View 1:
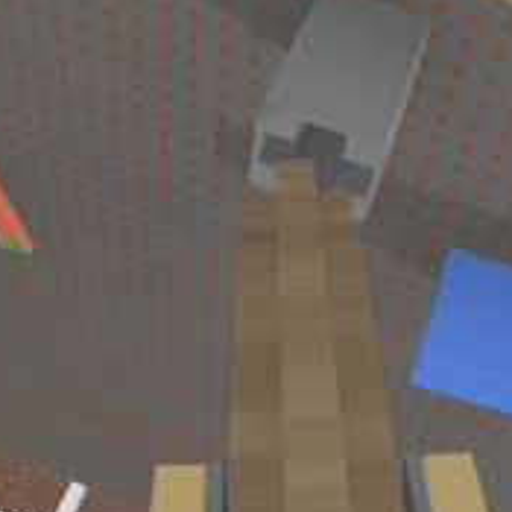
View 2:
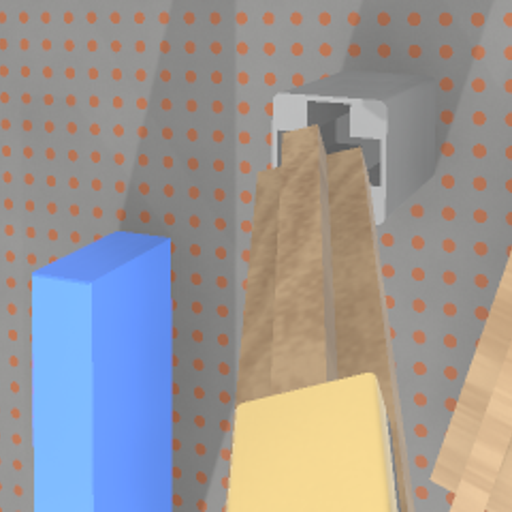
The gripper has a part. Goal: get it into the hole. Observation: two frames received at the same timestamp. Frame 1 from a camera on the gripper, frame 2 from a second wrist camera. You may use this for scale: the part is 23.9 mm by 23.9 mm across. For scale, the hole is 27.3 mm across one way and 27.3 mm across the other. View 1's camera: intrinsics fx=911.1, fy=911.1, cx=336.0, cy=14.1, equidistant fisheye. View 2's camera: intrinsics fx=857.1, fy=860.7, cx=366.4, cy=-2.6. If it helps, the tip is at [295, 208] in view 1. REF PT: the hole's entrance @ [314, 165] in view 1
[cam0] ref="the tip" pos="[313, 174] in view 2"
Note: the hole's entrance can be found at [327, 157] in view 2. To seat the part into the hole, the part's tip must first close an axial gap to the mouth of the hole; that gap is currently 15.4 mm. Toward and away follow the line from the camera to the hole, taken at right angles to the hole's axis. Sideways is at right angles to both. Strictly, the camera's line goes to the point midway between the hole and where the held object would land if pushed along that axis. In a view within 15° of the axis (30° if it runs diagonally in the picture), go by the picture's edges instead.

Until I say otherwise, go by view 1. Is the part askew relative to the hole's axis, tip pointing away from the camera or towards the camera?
away
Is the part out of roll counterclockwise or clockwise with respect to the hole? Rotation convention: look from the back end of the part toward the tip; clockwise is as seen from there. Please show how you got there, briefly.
Across its tip, its midline runs from [240, 209] to [350, 206]
Matched to the hole, that would run from [241, 199] to [348, 215]
So it's rolled about 12° counterclockwise
Answer: counterclockwise
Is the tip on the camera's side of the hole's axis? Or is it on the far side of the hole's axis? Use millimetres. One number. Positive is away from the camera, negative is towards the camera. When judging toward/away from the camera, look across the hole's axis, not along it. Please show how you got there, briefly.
View 1: tip at [295, 208], hole at [314, 165]
View 2: tip at [313, 174], hole at [327, 157]
Let g be the gap along the axis, d the offset away from view 1's camera, and s the offset to the right in view 1
s ≈ -0.2 mm
In view 1 it looks 10.2 mm out along the axis: 0.78 g + 0.63 d = 10.2
In view 2 it looks 1.6 mm across the axis (down is positive): -0.63 d + 0.78 s = 1.6
Solving: g = 15.3 mm, d = -2.8 mm
Answer: -2.8
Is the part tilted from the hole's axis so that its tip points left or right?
left
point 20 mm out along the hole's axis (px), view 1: [286, 230]
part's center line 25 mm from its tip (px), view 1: [299, 274]
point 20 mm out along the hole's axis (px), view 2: [294, 177]
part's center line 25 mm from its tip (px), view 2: [315, 239]
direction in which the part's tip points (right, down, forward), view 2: [-0.07, -0.33, 0.94]
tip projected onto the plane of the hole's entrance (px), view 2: [338, 159]
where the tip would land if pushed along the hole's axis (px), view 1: [316, 158]
